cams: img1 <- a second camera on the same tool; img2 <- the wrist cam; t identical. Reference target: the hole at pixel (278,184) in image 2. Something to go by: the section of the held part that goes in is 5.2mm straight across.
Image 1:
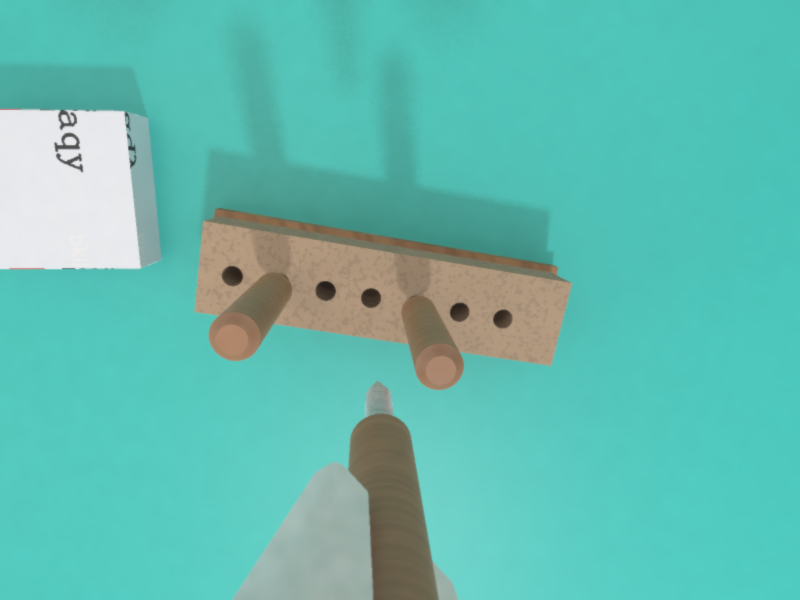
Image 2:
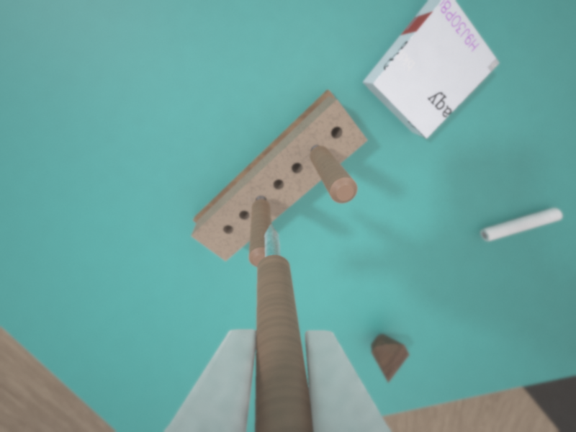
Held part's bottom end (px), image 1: (377, 382)
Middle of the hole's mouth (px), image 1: (371, 298)
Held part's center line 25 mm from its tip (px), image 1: (380, 439)
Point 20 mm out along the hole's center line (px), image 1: (371, 314)
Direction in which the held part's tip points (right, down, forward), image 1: [-0.06, -0.22, 0.97]
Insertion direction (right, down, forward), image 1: [-0.06, -0.22, 0.97]
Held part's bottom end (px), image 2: (270, 225)
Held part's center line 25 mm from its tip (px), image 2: (273, 266)
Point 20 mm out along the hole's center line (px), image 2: (281, 199)
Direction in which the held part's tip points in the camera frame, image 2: [-0.09, -0.48, 0.88]
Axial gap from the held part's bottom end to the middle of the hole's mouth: 50.6 mm
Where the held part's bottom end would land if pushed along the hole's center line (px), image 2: (267, 179)
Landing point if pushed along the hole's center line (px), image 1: (374, 320)
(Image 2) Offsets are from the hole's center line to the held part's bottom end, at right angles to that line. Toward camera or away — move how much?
3.9 mm away from the camera.
